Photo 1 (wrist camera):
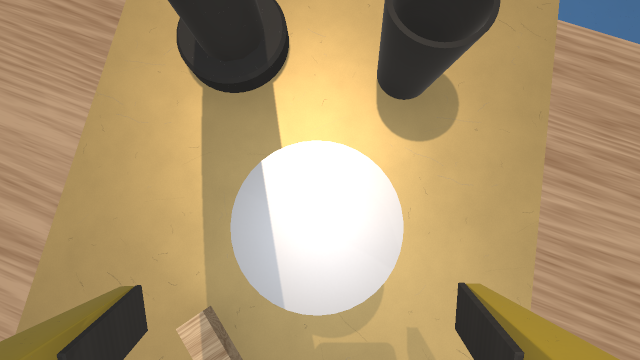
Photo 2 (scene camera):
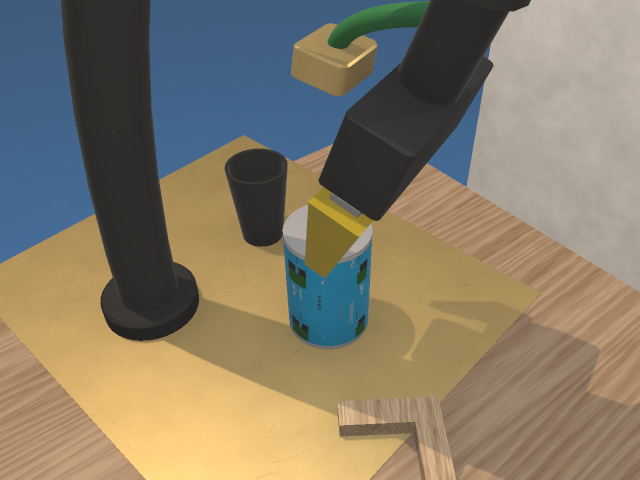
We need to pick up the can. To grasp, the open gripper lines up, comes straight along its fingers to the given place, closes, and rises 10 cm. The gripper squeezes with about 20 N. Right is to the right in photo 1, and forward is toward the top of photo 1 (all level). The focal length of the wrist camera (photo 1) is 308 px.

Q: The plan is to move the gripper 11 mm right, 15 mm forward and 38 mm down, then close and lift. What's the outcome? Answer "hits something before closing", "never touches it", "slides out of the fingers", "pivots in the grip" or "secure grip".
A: secure grip

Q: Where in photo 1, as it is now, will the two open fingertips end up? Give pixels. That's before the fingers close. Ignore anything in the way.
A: (216, 255) and (443, 253)

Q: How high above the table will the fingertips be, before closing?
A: 93 mm
